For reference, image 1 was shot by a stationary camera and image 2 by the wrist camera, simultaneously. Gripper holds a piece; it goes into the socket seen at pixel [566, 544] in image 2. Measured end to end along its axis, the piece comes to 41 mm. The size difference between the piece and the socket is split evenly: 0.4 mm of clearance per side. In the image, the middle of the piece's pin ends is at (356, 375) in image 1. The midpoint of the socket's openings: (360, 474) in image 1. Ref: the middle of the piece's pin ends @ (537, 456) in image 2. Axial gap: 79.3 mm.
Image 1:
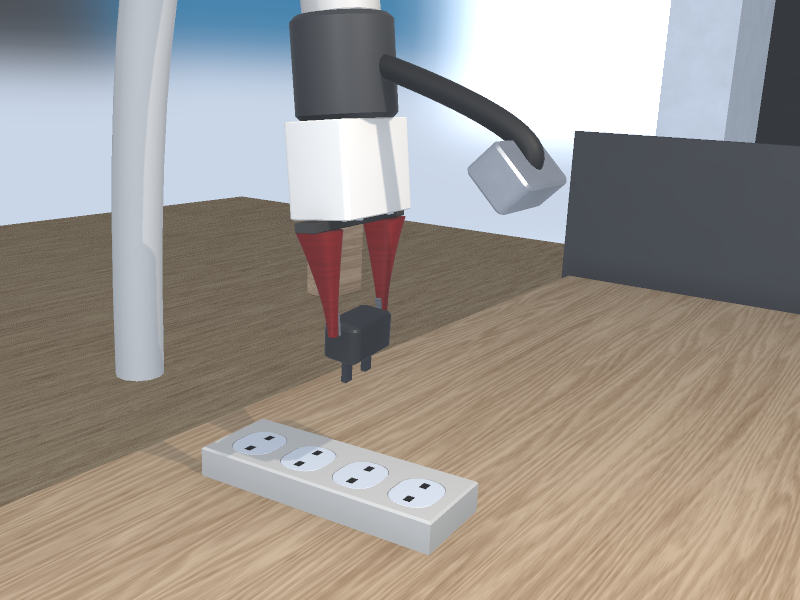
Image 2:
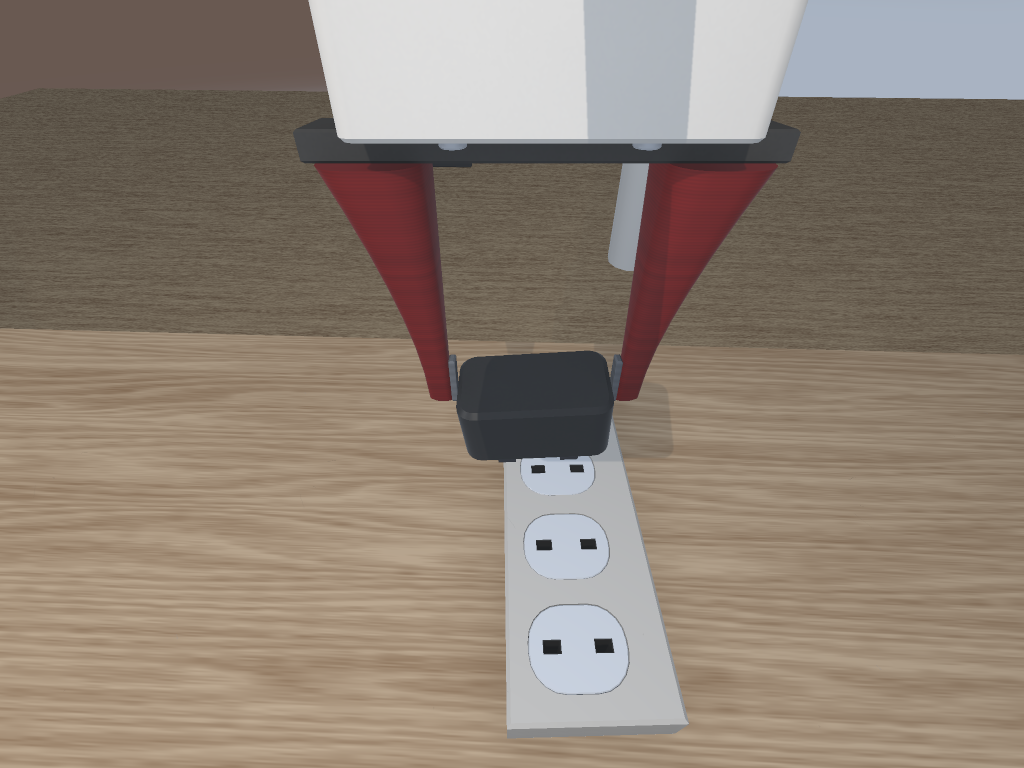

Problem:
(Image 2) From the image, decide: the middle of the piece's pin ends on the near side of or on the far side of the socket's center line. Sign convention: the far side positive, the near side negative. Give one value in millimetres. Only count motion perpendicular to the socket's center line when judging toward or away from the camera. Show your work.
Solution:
Image 2: leading end at (537, 456), socket at (566, 544)
Image 1: leading end at (356, 375), socket at (360, 474)
Let g be the gap along the axis, d the offset away from image 2's camera, and s the offset to the right in image 2
s ≈ -16.4 mm
In image 2 it looks 27.0 mm out along the axis: 0.45 g + 0.89 d + 0.07 s = 27.0
In image 1 it looks 63.2 mm out along the axis: 0.9 g + 0.31 d + 0.32 s = 63.2
Solving: g = 78.9 mm, d = -8.3 mm
Final answer: -8.3

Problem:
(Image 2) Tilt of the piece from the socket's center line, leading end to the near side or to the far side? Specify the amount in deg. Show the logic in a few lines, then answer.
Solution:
If it were straight, the piece would be seen about 37° from end-on
It's seen about 32° from end-on
Its back end leans 37 - 32 = 5° to the near side, so its leading end points to the far side
Final answer: Far side, 5°

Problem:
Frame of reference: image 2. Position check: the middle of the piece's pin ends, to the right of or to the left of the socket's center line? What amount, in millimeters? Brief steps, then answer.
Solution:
Leading end at (537, 456), socket at (566, 544)
Gap along the axis ≈ 79.3 mm
Pushed straight in, it lands at (530, 555)
Its miss has a component of 33.8 px left
Scale that way ≈ 2.06 px/mm
Offset = 33.8 / 2.06 = 16.4 mm
Final answer: Left, 16.4 mm

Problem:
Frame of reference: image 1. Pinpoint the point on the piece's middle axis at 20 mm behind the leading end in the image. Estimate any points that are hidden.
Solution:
(357, 347)

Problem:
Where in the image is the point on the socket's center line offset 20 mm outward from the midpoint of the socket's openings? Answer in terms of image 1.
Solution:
(361, 448)

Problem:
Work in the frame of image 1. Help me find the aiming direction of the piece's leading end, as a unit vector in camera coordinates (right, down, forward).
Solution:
[-0.06, 0.94, 0.35]

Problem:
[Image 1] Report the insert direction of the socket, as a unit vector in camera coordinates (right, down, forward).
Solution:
[-0.04, 0.97, 0.25]

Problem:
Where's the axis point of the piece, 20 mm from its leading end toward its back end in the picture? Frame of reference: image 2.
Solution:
(535, 423)

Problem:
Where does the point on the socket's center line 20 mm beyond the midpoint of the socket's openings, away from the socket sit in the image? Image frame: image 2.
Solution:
(570, 524)

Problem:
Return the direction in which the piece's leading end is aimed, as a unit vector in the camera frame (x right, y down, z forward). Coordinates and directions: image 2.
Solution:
[0.08, 0.66, 0.74]

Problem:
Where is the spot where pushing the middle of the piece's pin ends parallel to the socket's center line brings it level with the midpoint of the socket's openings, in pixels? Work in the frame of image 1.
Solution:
(352, 486)

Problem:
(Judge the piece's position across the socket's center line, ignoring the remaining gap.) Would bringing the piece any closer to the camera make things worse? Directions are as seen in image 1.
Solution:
Yes

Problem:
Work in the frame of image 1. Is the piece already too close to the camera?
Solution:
Yes
